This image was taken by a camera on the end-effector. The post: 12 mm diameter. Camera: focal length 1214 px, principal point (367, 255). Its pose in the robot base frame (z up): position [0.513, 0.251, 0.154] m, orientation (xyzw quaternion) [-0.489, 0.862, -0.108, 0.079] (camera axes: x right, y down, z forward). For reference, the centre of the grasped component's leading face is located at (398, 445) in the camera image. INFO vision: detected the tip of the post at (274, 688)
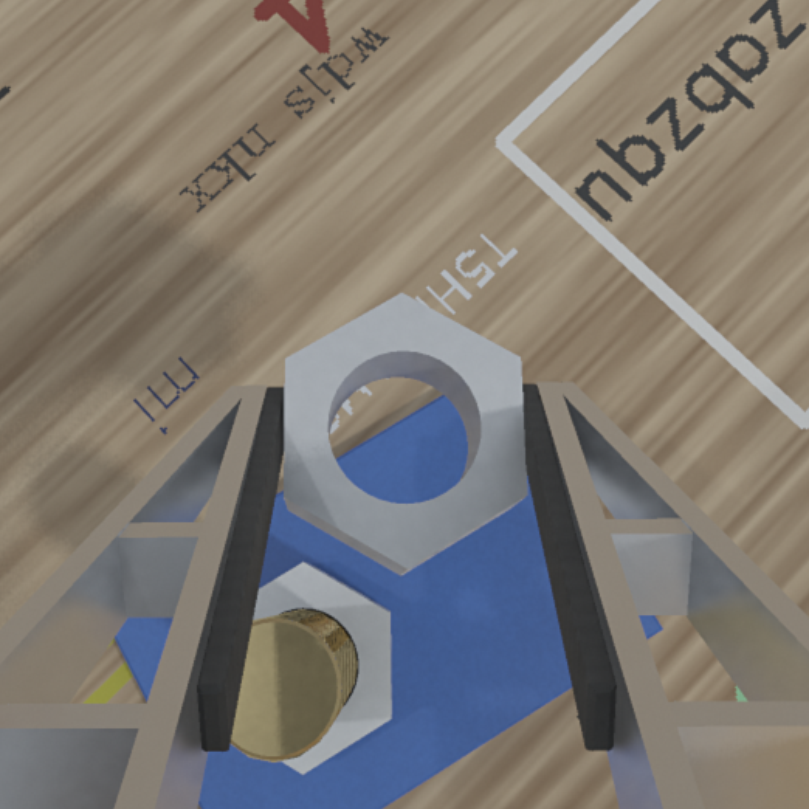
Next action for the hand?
Swing the grasped component's tail end 3° left and 2° down in the image, pivoting on its leading end. Shift the grasped component 10.8 mm left and 20.3 mm down in the image. Then push it straight on.
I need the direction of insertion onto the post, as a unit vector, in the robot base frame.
[0.00, 0.00, -1.00]
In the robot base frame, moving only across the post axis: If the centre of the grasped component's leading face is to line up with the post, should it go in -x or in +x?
-x
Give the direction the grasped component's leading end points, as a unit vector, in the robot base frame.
[-0.01, 0.07, -1.00]
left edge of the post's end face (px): (207, 688)
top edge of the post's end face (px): (275, 618)
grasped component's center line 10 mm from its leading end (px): (404, 426)
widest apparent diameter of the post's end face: 142 px
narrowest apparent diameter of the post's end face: 133 px
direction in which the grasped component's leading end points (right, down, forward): [-0.03, 0.31, 0.95]
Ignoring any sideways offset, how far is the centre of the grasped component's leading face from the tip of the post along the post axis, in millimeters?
Unclear when looking along the axis: roughly 0 to 8 mm. A side view would settle it.
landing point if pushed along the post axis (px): (398, 448)
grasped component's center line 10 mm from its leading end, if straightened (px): (397, 431)
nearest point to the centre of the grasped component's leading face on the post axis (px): (271, 690)
